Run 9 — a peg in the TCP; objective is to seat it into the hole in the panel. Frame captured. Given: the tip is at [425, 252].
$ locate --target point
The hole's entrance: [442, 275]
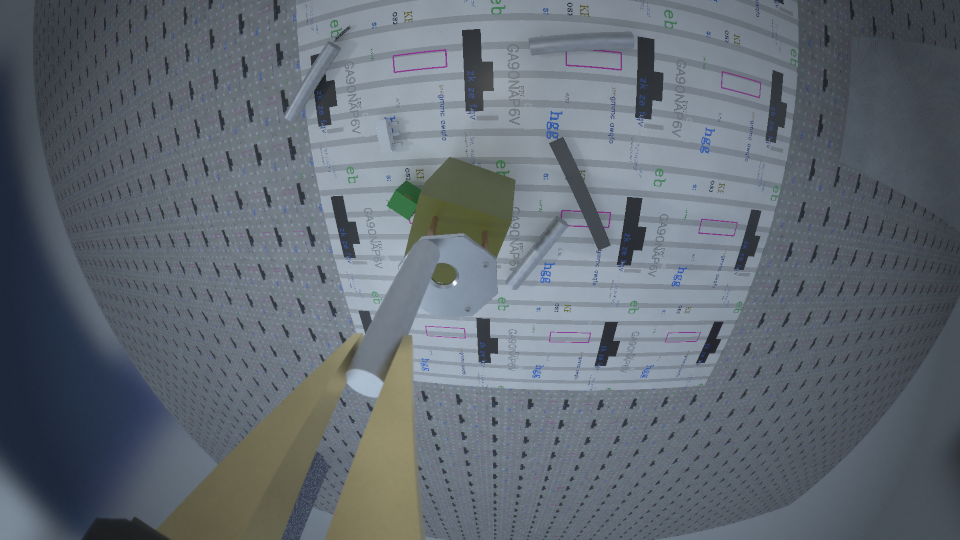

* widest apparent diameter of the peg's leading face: 29 px
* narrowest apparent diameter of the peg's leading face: 24 px
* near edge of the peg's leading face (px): [428, 240]
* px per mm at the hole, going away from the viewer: 1.2
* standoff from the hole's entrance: 9.8 mm
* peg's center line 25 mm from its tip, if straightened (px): [420, 274]
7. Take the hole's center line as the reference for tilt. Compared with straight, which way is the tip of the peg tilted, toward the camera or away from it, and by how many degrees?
Toward the camera, 2°
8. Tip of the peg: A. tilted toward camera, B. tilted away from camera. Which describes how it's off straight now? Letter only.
A
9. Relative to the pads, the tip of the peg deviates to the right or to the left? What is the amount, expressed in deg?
7 deg right
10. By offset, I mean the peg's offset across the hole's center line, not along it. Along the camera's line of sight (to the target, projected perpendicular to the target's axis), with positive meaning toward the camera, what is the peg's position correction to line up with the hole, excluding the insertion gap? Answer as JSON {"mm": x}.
{"mm": -21.5}
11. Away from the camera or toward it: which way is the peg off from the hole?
toward
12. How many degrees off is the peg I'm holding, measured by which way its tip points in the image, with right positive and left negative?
7°
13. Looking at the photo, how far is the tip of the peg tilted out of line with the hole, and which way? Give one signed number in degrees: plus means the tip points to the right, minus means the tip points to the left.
7°
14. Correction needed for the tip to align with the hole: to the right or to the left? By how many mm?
14.0 mm right
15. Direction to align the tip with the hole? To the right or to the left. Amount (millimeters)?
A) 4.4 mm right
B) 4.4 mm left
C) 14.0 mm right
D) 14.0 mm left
C
